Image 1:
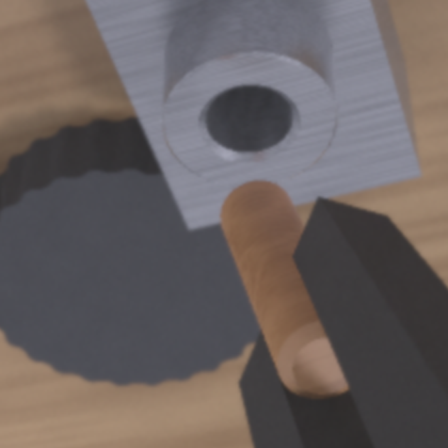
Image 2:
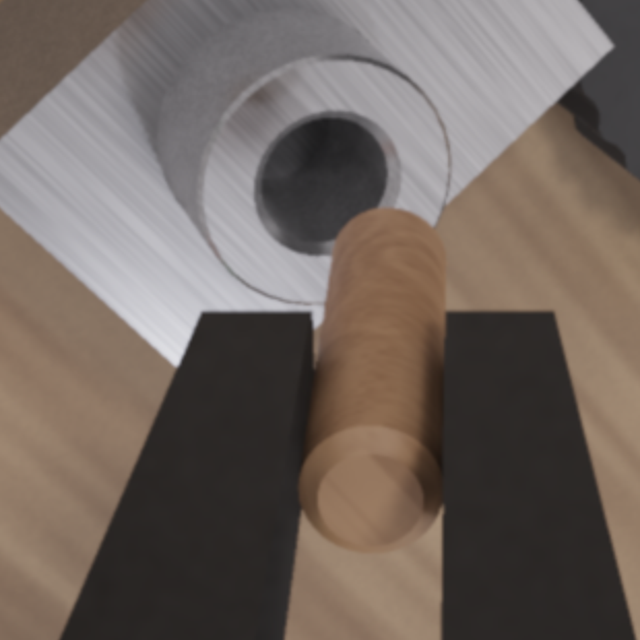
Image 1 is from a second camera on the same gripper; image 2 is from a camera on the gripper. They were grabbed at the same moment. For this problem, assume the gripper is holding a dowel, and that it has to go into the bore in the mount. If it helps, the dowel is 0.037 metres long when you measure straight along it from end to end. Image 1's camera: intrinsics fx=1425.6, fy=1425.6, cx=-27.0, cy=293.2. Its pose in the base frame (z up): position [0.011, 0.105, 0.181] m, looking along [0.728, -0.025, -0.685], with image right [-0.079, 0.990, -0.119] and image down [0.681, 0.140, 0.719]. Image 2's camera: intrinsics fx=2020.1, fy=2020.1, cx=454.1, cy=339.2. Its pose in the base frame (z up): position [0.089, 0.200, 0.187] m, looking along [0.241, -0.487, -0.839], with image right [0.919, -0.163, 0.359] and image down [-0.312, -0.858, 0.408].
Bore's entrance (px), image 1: (249, 124)
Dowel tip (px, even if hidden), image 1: (254, 210)
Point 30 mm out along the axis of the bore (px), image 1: (252, 297)
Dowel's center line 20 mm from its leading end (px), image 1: (288, 285)
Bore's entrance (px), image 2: (328, 184)
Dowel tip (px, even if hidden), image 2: (389, 255)
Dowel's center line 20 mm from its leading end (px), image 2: (380, 371)
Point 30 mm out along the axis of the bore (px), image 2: (462, 334)
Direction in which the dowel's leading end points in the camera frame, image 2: [0.00, -0.42, 0.91]
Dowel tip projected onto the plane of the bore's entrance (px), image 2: (323, 181)
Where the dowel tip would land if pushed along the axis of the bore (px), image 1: (252, 122)
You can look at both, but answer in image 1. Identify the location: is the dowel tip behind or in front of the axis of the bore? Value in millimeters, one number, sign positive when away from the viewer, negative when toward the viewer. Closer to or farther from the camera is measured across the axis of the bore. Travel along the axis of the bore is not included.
0
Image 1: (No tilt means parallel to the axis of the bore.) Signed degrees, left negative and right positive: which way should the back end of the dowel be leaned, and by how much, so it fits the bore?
-9°
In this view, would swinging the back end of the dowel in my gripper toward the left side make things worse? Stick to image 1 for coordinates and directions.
No
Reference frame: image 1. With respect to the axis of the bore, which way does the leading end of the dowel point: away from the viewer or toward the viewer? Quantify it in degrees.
19° away
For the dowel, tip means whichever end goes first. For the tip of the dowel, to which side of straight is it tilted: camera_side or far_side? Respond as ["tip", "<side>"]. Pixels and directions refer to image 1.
["tip", "far_side"]
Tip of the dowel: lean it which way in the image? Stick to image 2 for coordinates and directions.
Left
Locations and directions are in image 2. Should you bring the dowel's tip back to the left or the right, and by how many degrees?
The left, 21°
